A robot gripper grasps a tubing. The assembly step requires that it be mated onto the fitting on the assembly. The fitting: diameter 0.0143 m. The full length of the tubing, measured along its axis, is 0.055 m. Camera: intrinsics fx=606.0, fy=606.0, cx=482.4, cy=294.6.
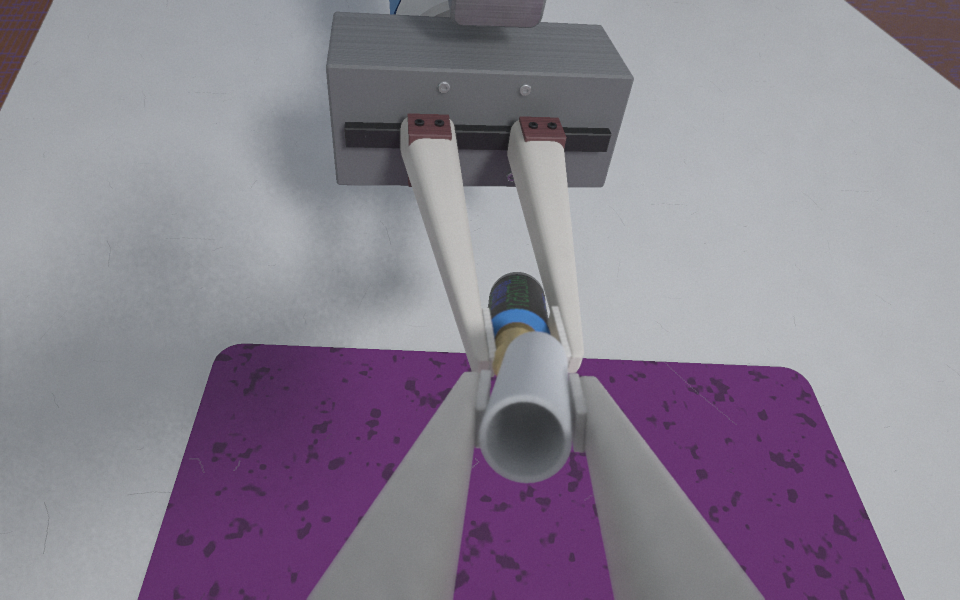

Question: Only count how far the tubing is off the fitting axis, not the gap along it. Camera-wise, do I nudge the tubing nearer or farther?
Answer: farther
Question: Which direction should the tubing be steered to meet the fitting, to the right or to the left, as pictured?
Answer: It should be steered to the left.
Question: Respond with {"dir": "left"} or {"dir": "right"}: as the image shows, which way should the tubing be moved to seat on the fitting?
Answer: {"dir": "left"}
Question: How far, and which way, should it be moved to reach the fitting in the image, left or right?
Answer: 5.3 mm left
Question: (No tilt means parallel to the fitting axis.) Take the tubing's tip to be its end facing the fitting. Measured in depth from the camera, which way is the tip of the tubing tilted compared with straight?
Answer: Away from the camera
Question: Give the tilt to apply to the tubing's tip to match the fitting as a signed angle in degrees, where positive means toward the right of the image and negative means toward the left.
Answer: -3°
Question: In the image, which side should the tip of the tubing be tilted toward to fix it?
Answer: Left
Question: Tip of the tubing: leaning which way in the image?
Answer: Right
